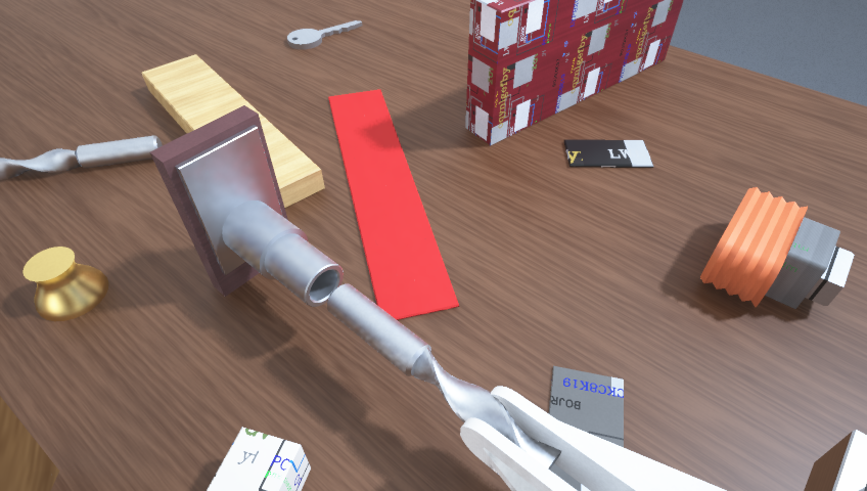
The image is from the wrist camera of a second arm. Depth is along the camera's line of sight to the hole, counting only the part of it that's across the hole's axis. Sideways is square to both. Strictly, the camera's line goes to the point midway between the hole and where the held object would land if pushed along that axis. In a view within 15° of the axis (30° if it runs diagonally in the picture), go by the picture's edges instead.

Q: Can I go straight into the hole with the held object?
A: Yes. It's lined up and straight, so guide it straight in.

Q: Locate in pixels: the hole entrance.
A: (325, 286)

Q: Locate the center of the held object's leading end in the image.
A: (338, 296)

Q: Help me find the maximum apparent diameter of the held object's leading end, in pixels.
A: 28 px

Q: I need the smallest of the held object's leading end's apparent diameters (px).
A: 15 px

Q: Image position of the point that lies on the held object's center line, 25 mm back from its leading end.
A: (391, 338)

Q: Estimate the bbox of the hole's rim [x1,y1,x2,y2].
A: [310, 270, 338, 301]

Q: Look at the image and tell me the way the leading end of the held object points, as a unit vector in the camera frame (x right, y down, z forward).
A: [-0.74, -0.48, 0.46]

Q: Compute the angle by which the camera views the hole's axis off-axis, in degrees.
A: 56 deg

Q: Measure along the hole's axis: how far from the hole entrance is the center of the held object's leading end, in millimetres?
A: 6.7 mm

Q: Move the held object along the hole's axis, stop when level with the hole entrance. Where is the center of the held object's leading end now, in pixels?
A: (324, 286)
